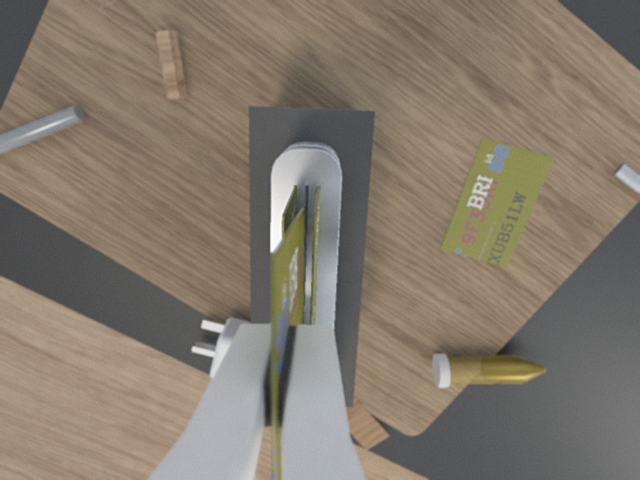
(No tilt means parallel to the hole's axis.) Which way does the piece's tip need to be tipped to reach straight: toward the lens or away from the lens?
Toward the lens, by 8°.
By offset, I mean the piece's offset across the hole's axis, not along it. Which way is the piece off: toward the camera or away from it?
Away from the camera, 2 mm.
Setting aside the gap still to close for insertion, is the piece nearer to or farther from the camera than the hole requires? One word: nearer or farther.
farther
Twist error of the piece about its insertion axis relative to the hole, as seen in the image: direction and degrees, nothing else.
counterclockwise 2°
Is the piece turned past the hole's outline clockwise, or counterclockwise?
counterclockwise
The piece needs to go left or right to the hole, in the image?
Left
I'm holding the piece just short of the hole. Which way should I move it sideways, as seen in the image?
Left.
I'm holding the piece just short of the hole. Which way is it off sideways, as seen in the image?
Right.
